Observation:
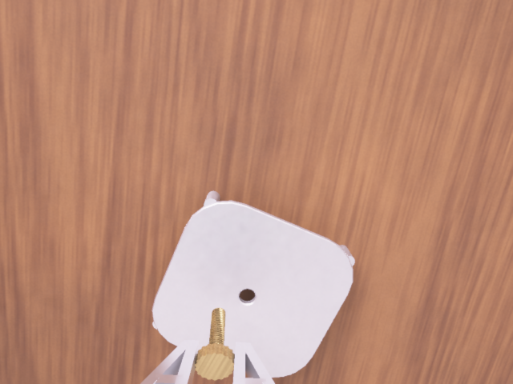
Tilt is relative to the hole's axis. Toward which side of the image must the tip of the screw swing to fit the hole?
Right

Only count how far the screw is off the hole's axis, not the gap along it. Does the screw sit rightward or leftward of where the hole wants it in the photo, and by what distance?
Leftward, 10 mm

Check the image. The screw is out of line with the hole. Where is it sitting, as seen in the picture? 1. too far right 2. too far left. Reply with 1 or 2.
2

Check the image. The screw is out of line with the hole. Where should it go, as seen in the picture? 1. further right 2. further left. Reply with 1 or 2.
1

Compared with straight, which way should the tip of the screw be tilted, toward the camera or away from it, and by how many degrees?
Away from the camera, 12°

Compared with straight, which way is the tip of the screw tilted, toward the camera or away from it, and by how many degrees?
Toward the camera, 12°

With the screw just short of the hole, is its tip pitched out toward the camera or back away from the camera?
Out toward the camera
